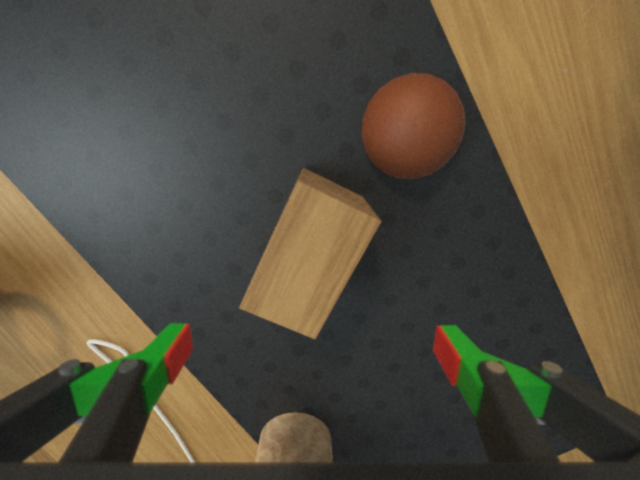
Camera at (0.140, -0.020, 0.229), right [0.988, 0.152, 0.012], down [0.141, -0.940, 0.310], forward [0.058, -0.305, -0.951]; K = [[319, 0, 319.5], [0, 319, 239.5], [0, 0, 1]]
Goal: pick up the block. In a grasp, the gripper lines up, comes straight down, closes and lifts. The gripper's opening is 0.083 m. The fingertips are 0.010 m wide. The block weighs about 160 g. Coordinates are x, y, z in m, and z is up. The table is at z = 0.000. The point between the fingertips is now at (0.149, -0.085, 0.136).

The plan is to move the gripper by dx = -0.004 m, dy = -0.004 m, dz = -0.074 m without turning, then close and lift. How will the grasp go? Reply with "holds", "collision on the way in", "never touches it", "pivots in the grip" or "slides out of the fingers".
holds
